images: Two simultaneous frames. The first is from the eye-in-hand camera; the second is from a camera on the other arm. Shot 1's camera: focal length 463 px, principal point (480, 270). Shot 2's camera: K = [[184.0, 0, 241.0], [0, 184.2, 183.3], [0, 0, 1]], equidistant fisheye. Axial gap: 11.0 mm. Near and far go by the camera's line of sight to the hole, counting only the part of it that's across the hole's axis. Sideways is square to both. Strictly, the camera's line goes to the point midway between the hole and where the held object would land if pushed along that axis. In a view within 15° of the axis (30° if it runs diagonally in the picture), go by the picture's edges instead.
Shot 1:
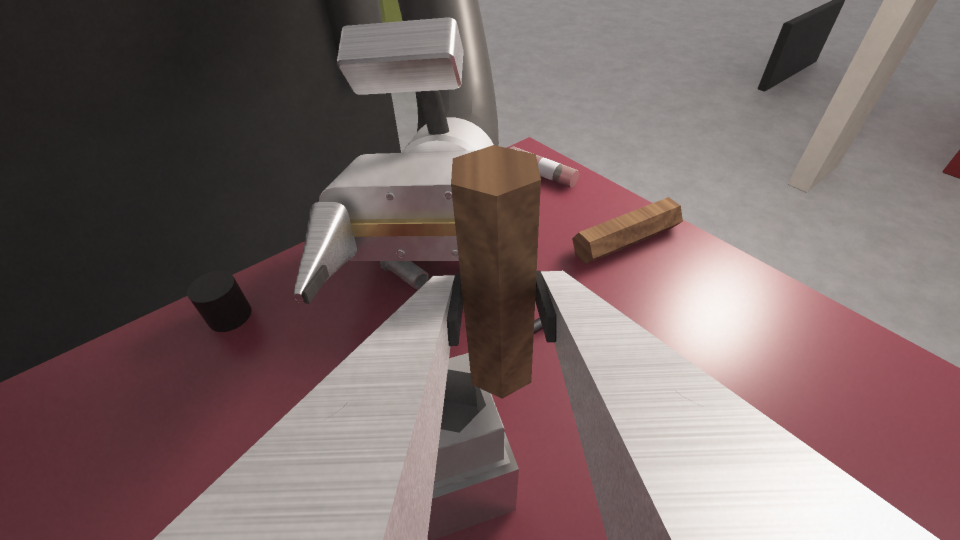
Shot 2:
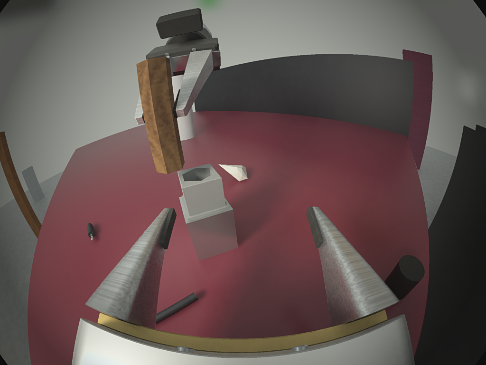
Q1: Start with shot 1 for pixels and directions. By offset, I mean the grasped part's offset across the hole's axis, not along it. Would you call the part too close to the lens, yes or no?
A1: No
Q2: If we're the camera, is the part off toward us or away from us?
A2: away from us
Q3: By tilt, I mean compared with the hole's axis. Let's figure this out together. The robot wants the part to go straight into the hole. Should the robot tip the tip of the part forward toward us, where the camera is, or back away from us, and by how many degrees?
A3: Back away from us, 3 degrees.
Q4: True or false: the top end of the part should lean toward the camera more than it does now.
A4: True
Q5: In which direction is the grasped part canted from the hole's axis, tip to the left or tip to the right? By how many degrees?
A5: right, 1°
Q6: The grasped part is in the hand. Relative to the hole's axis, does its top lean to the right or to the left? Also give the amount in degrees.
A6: left, 1°
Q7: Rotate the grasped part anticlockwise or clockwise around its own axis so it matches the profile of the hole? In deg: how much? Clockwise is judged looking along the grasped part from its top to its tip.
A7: anticlockwise, 17°
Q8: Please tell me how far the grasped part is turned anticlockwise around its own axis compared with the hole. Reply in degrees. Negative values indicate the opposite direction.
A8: -17
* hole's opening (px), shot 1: (449, 398)
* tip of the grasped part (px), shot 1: (500, 369)
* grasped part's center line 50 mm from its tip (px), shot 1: (497, 265)
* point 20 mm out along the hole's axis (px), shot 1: (444, 368)
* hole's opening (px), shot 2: (197, 174)
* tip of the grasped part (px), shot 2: (170, 167)
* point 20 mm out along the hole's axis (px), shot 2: (193, 150)
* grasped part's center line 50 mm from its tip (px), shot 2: (158, 103)
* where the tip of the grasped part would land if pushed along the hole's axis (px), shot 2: (174, 179)
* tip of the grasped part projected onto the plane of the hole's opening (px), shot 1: (500, 385)
